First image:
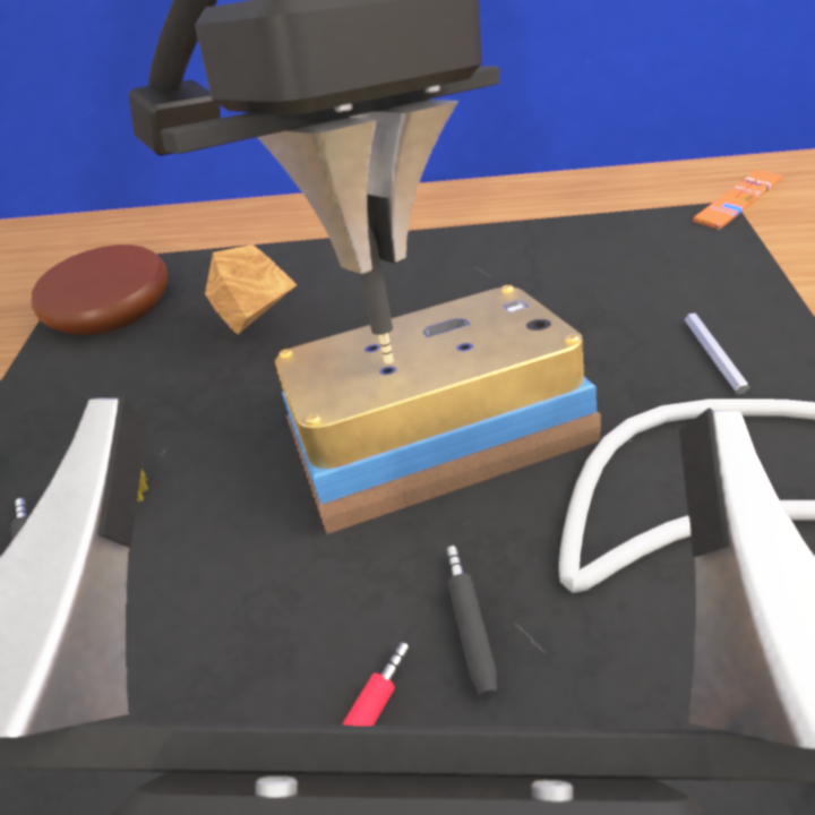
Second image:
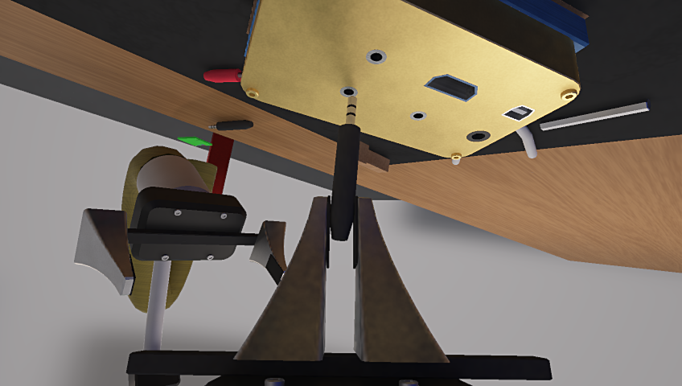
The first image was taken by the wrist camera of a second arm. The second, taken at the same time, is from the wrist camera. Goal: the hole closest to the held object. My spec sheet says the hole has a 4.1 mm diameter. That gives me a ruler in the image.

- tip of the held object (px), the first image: (389, 362)
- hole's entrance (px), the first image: (387, 370)
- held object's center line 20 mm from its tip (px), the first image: (379, 315)
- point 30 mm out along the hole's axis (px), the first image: (373, 299)
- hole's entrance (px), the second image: (348, 92)
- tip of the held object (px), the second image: (352, 97)
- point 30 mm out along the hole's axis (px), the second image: (342, 162)
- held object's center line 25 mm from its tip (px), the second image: (347, 156)
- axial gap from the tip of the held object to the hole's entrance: 0.003 m
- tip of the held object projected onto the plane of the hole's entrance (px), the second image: (353, 91)
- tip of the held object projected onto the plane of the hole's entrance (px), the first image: (390, 368)
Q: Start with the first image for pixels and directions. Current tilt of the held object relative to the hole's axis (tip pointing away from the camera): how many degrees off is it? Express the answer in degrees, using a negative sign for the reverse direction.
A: 0
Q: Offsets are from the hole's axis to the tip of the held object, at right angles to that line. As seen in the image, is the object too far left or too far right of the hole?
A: Too far right
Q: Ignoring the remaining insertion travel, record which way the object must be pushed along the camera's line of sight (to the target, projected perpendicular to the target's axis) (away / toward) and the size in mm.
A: Toward, 1 mm
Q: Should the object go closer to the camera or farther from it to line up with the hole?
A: Closer
